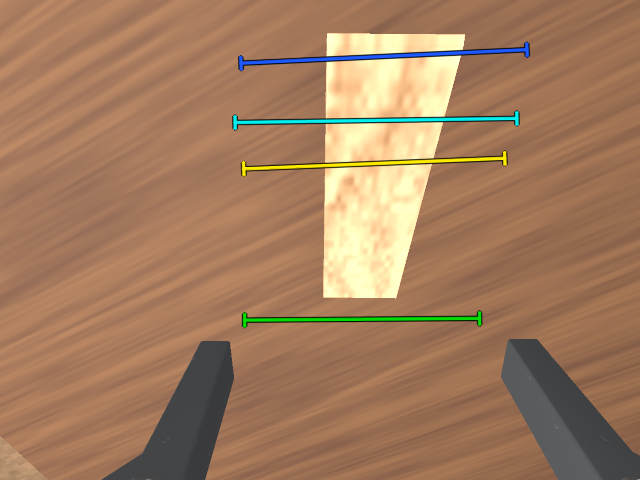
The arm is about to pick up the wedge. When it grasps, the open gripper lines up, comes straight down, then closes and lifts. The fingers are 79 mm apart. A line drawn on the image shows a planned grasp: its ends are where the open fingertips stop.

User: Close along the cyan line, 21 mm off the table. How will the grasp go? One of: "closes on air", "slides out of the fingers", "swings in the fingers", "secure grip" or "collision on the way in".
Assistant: secure grip
